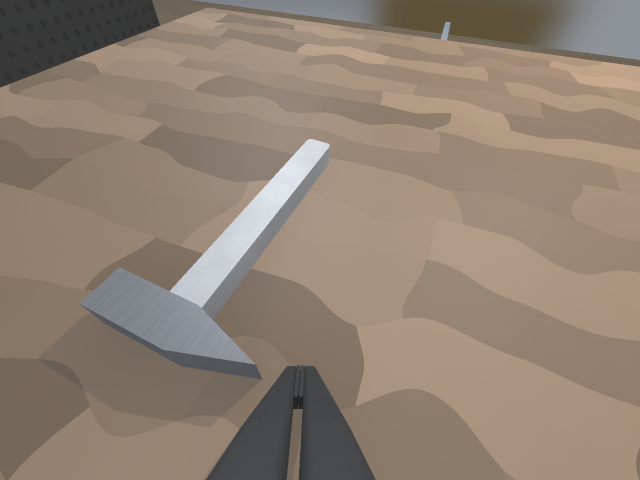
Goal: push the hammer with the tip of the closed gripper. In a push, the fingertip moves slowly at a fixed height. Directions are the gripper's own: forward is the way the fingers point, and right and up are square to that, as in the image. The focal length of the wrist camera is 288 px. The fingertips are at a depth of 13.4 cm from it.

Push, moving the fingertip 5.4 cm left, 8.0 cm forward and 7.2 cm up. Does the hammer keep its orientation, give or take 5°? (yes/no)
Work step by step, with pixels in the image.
The push goes from [300, 370] to [230, 207].
In the image, it goes mostly up.
The center of mass is at [181, 307]. Projected to the push's height, it's at [185, 313].
The push's line passes right of the center of mass.
Pushing up, right of the center of mass, turns it counterclockwise.
Answer: no
